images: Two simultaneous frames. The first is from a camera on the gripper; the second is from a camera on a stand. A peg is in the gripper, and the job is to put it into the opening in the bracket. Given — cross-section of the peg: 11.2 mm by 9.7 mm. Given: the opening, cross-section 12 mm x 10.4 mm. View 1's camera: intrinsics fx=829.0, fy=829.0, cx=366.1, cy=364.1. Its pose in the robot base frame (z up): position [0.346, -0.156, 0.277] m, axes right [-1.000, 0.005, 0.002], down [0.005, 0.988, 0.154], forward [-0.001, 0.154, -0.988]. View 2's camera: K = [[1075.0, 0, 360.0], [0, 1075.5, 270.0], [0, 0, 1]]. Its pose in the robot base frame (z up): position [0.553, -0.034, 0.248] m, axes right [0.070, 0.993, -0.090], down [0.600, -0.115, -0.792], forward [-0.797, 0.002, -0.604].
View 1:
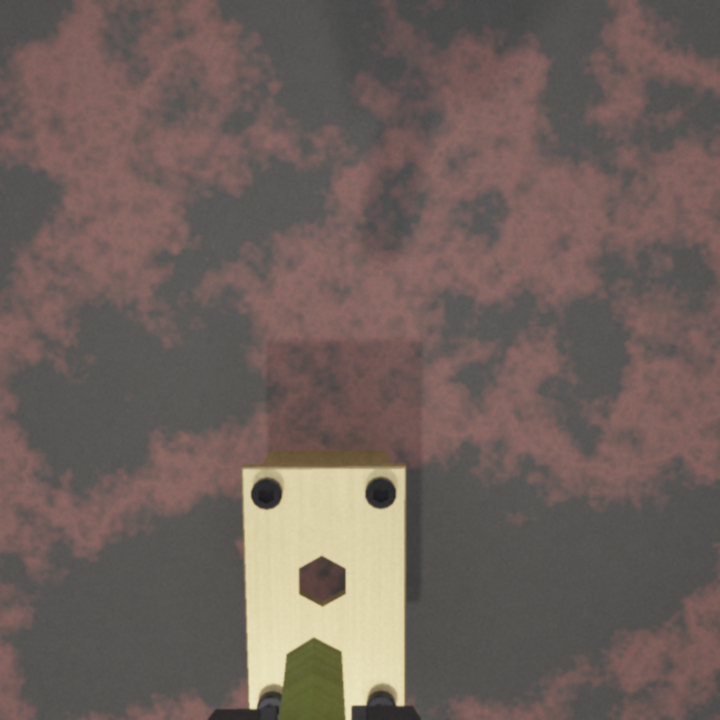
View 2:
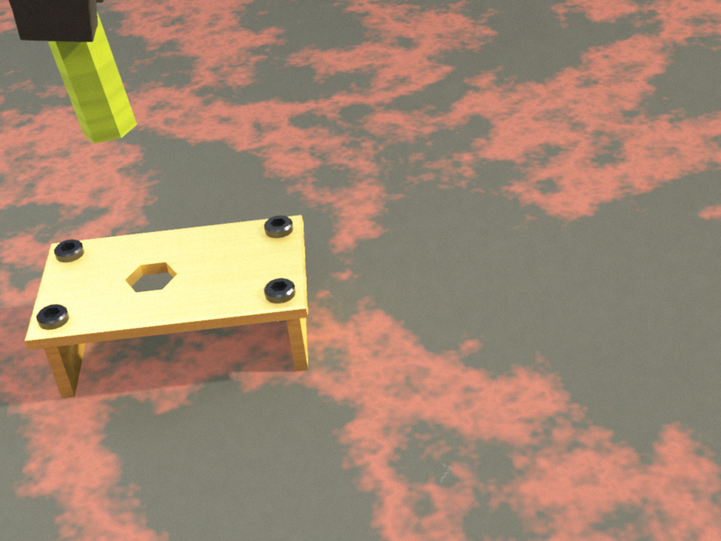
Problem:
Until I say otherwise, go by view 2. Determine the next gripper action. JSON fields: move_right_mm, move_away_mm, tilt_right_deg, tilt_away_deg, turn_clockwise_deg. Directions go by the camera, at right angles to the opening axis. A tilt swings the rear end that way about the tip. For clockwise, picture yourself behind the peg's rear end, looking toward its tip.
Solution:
{"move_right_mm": 0.3, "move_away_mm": -0.7, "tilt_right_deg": 5, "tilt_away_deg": -4, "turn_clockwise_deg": 1}
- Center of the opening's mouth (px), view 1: (322, 581)
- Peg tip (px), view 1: (314, 668)
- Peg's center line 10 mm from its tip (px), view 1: (314, 694)
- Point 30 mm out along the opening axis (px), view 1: (313, 648)
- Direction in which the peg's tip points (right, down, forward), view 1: [-0.05, -0.05, 1.00]
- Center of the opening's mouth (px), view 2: (151, 277)
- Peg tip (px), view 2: (110, 130)
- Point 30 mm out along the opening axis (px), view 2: (121, 164)
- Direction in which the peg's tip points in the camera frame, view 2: [0.19, 0.81, 0.56]
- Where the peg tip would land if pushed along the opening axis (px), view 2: (149, 275)
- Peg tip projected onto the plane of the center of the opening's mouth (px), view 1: (324, 579)
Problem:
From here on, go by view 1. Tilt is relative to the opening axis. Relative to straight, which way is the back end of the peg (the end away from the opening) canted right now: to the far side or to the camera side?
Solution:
Camera side
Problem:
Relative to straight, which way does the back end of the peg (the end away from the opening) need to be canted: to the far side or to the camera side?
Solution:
Far side
